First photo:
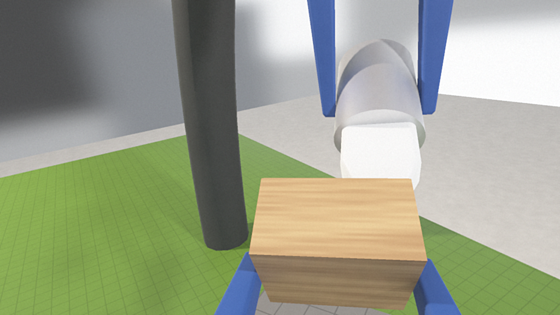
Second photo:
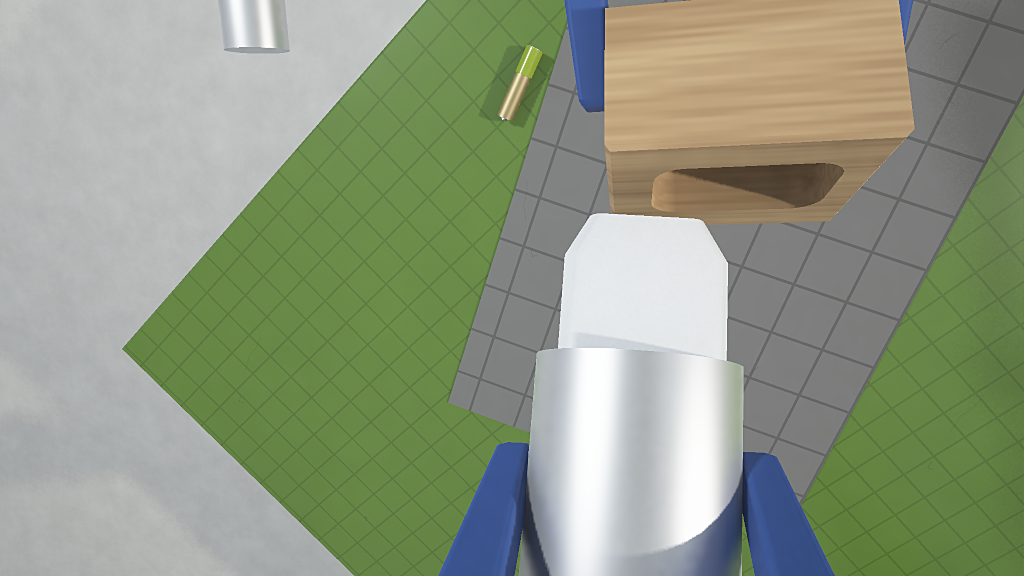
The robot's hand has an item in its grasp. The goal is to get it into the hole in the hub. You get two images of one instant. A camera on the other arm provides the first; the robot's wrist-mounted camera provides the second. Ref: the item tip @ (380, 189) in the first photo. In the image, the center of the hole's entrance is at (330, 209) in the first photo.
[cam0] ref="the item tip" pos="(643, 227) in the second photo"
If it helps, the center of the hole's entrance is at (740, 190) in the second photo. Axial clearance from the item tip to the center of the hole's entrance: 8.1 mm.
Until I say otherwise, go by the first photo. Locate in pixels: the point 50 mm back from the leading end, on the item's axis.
(376, 105)
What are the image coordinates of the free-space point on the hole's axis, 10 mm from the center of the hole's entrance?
(330, 188)
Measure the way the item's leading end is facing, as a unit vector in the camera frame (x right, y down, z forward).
[-0.15, 0.75, -0.64]
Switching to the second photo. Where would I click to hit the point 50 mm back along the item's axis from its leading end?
(631, 483)
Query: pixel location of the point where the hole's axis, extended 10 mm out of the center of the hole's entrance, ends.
(742, 237)
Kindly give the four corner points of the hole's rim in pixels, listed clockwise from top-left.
(654, 170), (853, 161), (815, 207), (650, 212)
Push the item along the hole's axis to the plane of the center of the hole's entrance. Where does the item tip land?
(642, 189)
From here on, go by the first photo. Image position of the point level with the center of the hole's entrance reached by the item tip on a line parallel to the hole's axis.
(382, 207)
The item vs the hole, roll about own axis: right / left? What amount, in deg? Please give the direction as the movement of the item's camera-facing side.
Left, 6 degrees
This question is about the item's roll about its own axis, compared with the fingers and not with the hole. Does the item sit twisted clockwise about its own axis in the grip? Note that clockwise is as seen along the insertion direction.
Yes
